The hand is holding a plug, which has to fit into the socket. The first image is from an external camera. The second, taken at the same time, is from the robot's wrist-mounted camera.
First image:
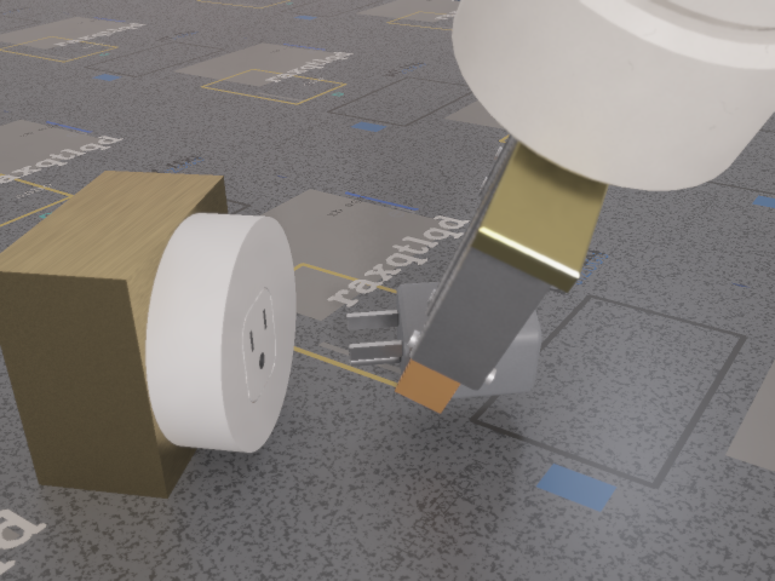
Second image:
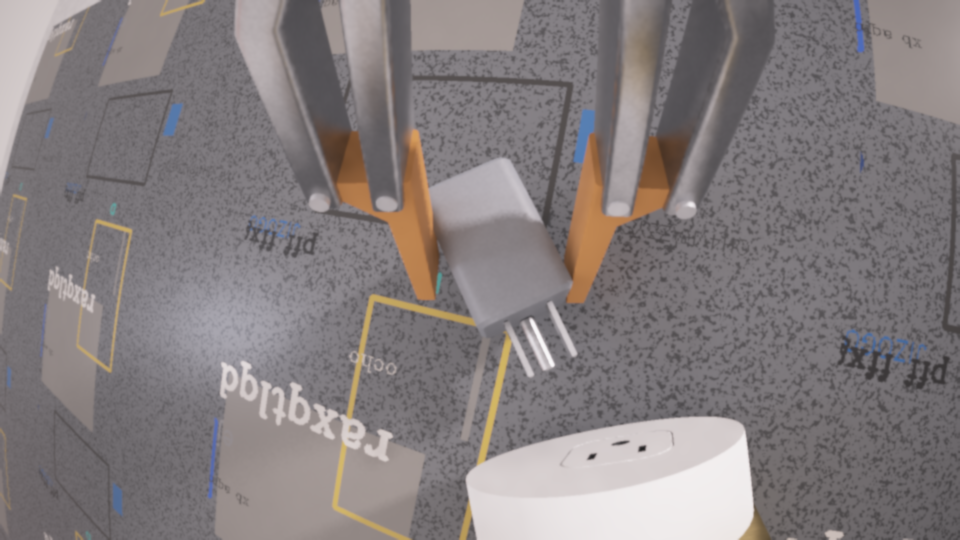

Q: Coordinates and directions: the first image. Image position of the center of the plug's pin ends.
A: (348, 347)
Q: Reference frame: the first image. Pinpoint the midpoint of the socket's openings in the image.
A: (260, 344)
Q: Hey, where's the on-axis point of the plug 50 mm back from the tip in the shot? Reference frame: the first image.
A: (504, 335)
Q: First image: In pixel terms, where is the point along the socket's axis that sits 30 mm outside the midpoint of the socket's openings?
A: (357, 352)
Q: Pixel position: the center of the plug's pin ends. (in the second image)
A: (551, 368)
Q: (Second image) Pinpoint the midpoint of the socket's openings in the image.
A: (618, 448)
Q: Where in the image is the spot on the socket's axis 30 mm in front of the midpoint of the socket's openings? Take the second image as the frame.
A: (598, 334)
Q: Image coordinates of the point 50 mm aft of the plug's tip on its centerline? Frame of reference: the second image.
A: (478, 214)
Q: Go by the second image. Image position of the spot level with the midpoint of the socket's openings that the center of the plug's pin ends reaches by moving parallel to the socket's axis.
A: (565, 449)
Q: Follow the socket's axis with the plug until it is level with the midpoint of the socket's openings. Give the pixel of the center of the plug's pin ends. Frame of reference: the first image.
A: (277, 342)
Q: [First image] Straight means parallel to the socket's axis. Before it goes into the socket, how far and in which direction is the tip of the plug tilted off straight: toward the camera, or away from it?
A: 12° toward the camera
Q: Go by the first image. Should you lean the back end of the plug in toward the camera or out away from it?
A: toward
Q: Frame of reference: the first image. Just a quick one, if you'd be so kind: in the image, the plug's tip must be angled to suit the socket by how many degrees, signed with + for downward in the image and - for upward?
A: -9°
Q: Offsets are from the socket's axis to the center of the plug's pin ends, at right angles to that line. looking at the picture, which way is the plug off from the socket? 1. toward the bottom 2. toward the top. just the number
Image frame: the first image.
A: 2
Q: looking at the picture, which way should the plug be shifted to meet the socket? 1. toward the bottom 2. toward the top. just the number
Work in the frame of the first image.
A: 1
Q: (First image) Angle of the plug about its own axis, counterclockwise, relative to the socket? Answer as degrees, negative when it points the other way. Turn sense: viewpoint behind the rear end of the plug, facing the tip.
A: 18
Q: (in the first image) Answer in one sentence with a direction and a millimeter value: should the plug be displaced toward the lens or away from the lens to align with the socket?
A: It should be displaced 18.2 mm toward the lens.
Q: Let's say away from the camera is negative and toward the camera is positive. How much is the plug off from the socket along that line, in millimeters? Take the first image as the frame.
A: -18.2 mm
